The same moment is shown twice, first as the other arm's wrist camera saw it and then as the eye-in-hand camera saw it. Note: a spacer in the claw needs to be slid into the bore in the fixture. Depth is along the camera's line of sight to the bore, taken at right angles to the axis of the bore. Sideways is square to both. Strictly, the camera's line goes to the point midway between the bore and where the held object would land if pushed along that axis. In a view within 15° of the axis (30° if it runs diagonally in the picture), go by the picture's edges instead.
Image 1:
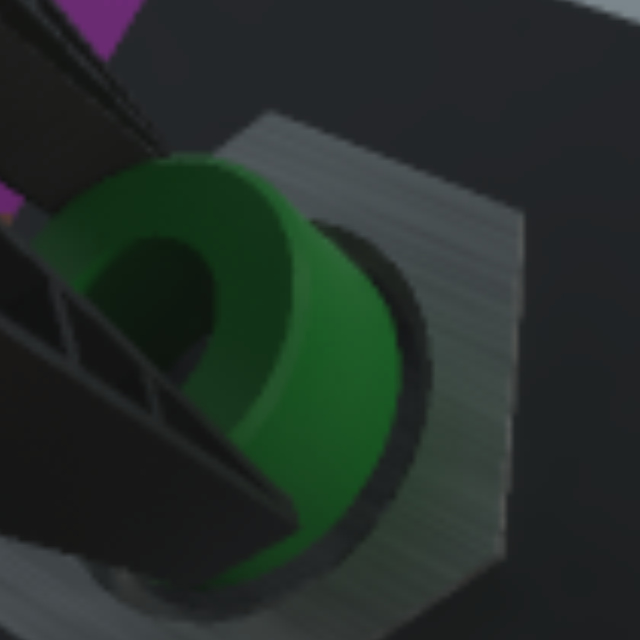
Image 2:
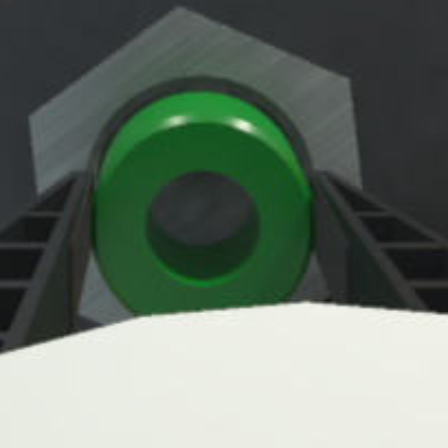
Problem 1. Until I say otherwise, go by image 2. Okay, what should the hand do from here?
It's lined up and straight, so slide it straight in.
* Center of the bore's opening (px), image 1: (237, 415)
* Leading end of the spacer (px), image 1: (230, 410)
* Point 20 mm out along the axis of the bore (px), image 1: (119, 321)
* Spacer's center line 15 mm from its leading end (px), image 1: (143, 338)
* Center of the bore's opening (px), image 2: (199, 191)
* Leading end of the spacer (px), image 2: (200, 193)
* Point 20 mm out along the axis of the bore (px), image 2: (203, 232)
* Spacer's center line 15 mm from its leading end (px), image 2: (202, 223)
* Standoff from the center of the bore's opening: 1.2 mm
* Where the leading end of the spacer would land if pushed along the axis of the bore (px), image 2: (199, 191)
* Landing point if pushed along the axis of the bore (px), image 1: (237, 415)
